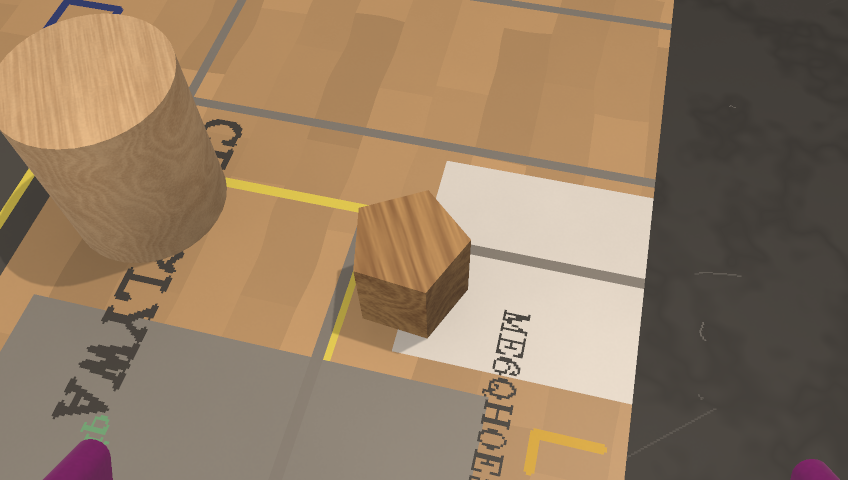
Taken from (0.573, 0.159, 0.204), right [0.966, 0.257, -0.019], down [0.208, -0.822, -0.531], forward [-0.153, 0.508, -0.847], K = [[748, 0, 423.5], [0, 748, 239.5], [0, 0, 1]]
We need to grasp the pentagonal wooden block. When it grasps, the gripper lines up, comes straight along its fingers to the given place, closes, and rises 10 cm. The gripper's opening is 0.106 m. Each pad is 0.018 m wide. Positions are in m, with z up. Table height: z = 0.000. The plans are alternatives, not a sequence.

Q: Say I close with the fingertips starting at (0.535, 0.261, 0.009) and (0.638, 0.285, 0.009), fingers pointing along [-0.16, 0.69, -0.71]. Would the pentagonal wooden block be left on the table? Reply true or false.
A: true

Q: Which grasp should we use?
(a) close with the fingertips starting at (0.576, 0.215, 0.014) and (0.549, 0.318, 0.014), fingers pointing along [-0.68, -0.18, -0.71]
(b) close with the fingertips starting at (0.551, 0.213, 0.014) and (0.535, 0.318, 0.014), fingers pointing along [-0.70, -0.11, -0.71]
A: (b)

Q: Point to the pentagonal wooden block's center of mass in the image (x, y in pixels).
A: (409, 265)

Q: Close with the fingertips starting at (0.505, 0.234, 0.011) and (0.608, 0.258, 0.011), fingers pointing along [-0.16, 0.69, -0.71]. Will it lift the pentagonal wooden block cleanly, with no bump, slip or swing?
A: No

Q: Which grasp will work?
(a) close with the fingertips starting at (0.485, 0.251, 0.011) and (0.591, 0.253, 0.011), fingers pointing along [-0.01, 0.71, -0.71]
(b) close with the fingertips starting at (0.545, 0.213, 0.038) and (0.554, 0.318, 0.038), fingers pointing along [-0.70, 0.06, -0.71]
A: (a)
